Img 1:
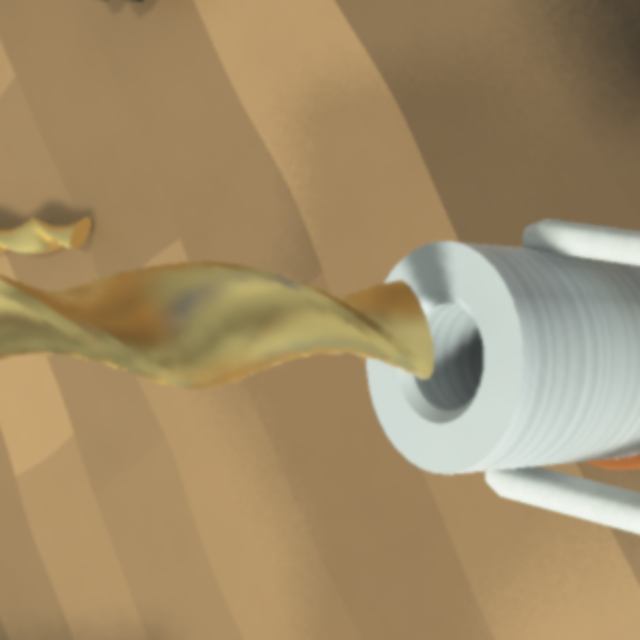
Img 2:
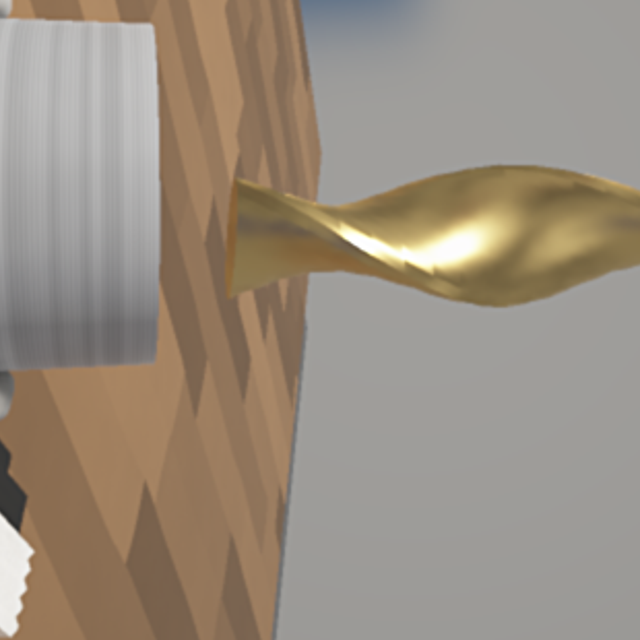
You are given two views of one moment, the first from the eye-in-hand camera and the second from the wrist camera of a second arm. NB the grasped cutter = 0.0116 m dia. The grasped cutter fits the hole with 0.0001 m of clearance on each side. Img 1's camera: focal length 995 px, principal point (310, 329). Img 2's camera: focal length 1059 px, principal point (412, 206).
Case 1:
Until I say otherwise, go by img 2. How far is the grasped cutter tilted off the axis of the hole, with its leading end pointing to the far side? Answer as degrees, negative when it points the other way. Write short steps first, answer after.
Leading end at (231, 240)
30 mm back along its center line: (595, 234)
If it were straight, that would be at (596, 234)
The difference has a component of 0.7 px to the far side
At about 5.3 px/mm, that's 0.7 / 5.3 = 0.1 mm
Its rear end leans asin(0.1 / 30) = 0° that way
=> 0
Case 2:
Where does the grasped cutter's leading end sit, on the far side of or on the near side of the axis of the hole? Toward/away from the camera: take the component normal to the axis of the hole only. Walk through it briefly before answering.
Img 2: leading end at (231, 240), hole at (152, 194)
Img 1: leading end at (411, 328), hole at (437, 357)
Let g be the gap along the axis, d the offset away from img 2's camera, and s the offset downward in img 2
s ≈ 3.5 mm
In img 2 it looks 5.7 mm out along the axis: 1.0 g - 0.04 d = 5.7
In img 1 it looks 2.6 mm out along the axis: 0.75 g + 0.65 d - 0.16 s = 2.6
Solving: g = 5.6 mm, d = -1.6 mm
=> near side
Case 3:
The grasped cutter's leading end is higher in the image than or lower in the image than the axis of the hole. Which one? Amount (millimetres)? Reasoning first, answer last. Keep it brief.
Leading end at (231, 240), hole at (152, 194)
Gap along the axis ≈ 5.7 mm
Pushed straight in, it lands at (153, 241)
Its miss has a component of 46.8 px toward the bottom of the picture
Scale that way ≈ 13.43 px/mm
Offset = 46.8 / 13.43 = 3.5 mm
=> 3.5 mm lower
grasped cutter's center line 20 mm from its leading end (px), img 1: (245, 326)
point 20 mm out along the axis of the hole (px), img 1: (283, 358)
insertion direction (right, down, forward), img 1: [0.82, 0.01, 0.57]
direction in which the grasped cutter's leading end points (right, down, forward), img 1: [0.83, 0.01, 0.56]
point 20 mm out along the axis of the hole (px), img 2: (408, 193)
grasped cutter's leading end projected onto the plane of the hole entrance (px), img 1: (452, 329)
